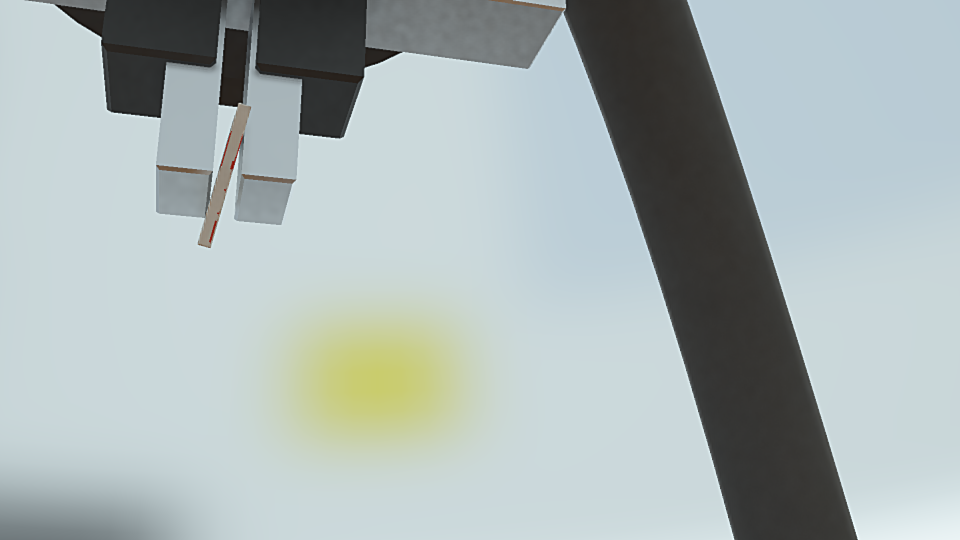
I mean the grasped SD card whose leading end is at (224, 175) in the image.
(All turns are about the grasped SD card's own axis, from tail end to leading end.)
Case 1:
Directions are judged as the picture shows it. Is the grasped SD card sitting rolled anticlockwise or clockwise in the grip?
Clockwise
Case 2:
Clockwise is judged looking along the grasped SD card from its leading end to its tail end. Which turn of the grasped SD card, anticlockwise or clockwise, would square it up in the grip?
Anticlockwise
